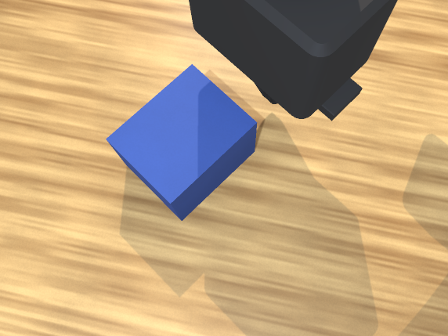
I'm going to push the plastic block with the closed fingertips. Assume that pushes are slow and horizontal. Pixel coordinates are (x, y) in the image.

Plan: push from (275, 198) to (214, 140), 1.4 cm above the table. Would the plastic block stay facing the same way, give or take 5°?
No
